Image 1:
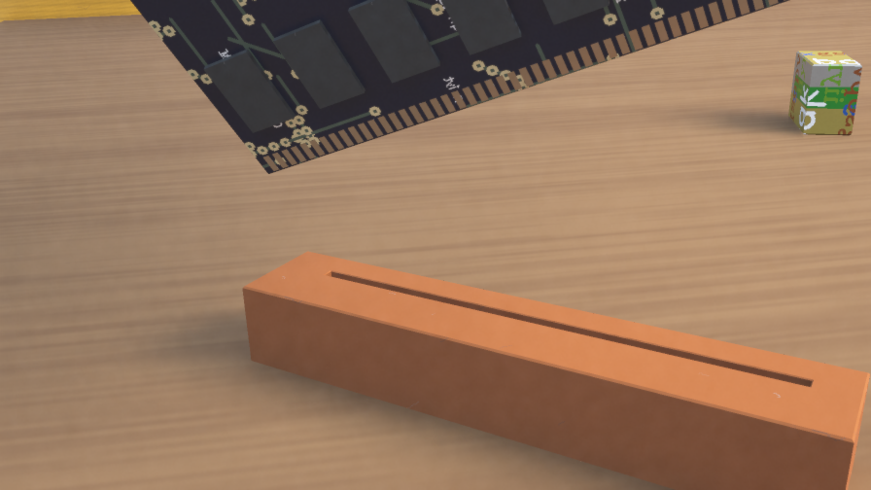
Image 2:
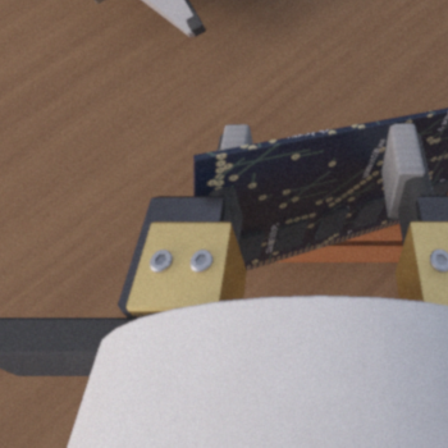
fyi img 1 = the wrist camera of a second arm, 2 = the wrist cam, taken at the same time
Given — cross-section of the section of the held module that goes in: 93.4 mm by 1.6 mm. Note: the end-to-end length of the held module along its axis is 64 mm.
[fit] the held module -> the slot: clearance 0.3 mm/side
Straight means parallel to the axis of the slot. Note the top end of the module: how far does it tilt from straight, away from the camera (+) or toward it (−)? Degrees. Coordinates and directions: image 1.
-23°

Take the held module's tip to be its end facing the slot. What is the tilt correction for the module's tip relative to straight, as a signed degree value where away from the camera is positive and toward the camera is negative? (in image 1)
-23°

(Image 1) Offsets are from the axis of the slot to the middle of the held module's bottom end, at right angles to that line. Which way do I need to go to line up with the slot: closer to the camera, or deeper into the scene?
Closer to the camera.

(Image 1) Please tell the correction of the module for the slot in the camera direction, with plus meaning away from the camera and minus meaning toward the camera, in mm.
-1 mm

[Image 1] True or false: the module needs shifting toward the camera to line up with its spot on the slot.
True

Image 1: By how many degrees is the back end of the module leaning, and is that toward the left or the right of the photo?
23°, toward the left.

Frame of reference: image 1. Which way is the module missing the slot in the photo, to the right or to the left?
It's missing it to the left.

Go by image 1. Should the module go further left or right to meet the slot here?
right

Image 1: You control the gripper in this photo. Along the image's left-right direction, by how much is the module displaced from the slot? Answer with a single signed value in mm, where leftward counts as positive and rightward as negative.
+6 mm

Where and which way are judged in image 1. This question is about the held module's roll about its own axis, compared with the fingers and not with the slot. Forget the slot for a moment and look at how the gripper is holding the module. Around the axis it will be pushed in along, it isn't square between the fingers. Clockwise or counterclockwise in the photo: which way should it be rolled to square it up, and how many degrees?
clockwise, 22 degrees

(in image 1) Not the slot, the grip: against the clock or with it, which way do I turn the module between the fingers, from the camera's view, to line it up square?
with

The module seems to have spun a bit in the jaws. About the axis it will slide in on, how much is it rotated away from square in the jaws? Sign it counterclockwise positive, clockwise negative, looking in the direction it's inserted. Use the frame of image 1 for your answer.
22°

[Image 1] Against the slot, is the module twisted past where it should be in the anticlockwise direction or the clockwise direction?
anticlockwise

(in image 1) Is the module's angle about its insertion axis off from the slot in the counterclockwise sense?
Yes.
